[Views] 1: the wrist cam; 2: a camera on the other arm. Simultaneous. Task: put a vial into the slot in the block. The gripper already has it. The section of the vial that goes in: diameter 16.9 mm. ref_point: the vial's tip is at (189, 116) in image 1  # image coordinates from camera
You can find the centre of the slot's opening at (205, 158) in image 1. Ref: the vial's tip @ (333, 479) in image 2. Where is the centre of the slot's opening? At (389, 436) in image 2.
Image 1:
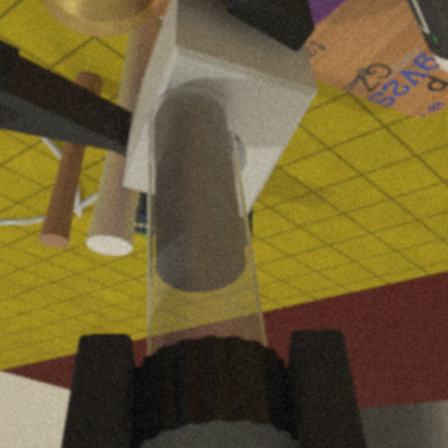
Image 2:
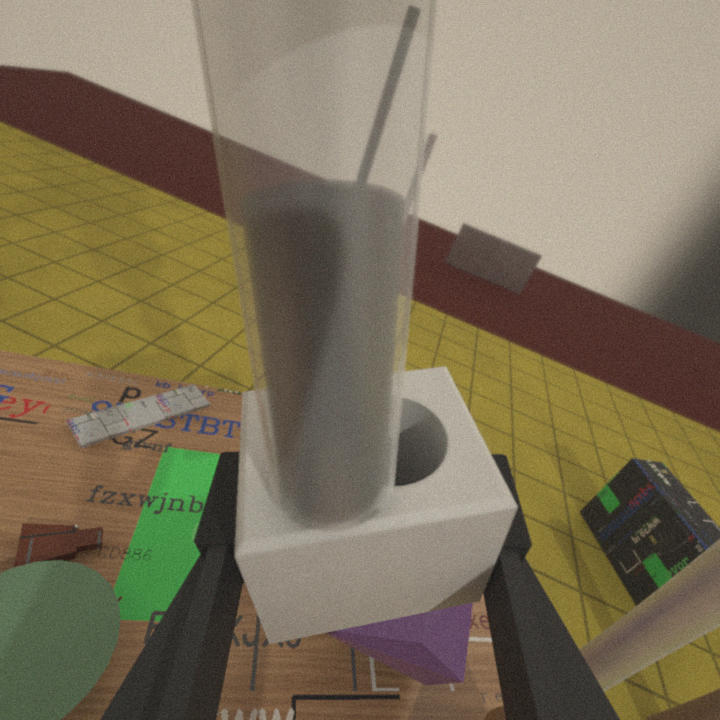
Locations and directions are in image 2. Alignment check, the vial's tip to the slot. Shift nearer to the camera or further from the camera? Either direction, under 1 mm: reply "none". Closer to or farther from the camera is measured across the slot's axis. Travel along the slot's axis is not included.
further
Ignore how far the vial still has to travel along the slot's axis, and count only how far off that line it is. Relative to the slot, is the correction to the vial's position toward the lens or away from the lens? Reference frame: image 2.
Away from the lens
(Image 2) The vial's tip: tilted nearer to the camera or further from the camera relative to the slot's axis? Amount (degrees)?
4° nearer
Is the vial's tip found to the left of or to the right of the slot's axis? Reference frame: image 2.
left
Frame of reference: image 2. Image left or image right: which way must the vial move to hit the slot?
Image right
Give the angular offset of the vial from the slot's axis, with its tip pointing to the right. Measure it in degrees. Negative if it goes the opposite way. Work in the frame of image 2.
-1
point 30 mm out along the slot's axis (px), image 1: (206, 263)
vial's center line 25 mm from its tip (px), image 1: (196, 206)
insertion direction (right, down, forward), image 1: [-0.01, -0.66, 0.75]
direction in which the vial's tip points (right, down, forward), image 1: [-0.07, -0.70, 0.71]
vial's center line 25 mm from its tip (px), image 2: (327, 324)
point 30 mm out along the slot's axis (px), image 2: (398, 259)
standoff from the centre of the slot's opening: 0.0007 m
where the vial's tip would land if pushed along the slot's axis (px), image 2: (333, 482)
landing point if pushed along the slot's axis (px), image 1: (189, 114)
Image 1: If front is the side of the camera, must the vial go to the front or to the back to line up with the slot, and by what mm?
To the back, 11.3 mm.
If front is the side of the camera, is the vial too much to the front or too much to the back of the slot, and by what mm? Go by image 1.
Too much to the front, 11.3 mm.
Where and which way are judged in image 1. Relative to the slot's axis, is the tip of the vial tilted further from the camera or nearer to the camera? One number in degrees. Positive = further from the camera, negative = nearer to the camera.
-3
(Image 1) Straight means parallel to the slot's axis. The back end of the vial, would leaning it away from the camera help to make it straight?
No
